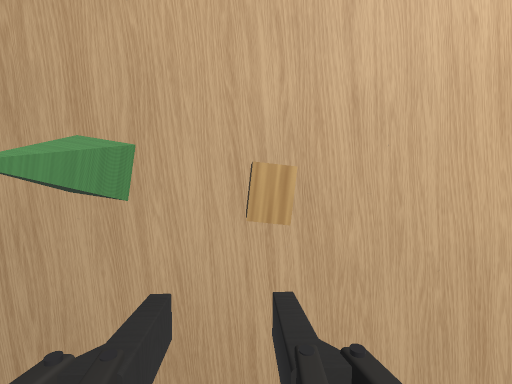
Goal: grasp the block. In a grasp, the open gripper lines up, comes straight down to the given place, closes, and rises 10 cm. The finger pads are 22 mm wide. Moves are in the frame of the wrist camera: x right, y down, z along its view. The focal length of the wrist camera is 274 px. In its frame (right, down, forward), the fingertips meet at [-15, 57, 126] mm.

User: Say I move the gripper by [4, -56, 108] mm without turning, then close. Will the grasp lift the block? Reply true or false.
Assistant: false
